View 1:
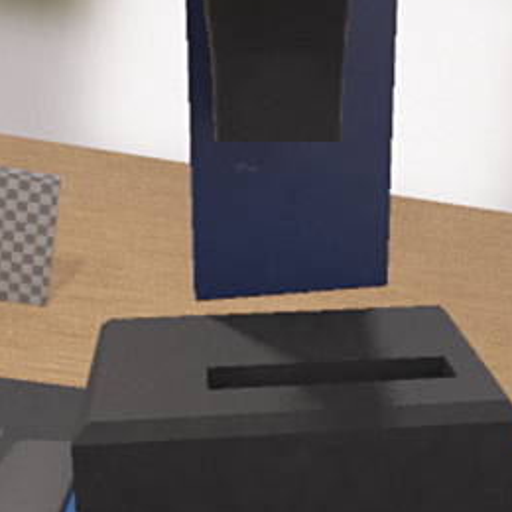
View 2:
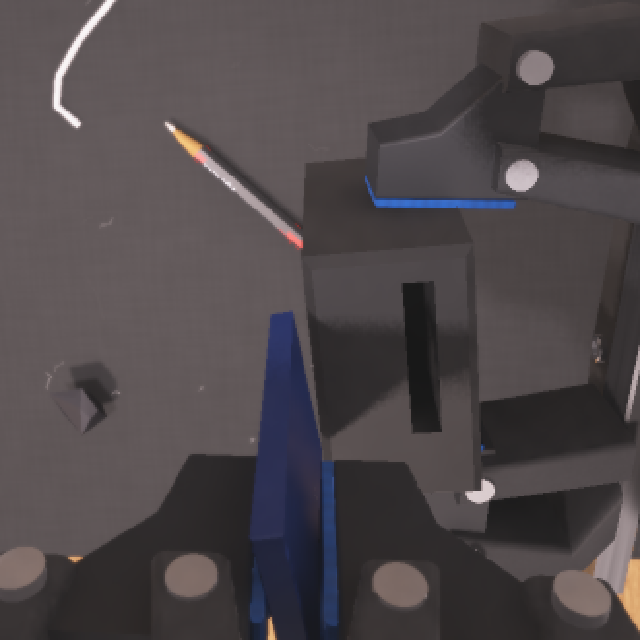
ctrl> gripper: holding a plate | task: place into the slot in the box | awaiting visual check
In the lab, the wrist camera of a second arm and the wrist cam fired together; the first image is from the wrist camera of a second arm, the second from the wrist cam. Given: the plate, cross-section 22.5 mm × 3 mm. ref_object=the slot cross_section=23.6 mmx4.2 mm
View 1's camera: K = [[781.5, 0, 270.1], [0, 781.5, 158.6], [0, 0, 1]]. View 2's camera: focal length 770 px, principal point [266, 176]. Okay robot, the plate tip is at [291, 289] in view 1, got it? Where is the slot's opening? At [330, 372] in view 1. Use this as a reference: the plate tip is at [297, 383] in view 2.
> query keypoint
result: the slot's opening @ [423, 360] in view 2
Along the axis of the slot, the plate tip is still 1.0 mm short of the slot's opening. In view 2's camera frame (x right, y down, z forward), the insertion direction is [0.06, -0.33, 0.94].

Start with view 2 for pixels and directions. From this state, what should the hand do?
Turn the plate 5 degrees clockwise, as seen from its rear end. Move the plate 17 mm to the right and 2 mm nearer to the camera. Then push it straight in.
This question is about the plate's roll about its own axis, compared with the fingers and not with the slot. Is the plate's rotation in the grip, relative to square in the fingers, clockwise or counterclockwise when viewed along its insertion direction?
Counterclockwise
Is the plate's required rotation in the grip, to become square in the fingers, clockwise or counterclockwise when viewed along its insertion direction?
Clockwise
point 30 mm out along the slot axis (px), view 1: [337, 58]
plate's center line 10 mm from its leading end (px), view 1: [291, 208]
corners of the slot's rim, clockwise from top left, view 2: [402, 283], [434, 281], [442, 432], [412, 434]
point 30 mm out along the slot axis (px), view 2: [461, 528]
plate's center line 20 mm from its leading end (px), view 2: [294, 486]
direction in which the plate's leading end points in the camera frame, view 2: [0.05, -0.33, 0.94]
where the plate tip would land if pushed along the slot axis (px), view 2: [297, 379]
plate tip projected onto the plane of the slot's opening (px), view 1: [291, 297]
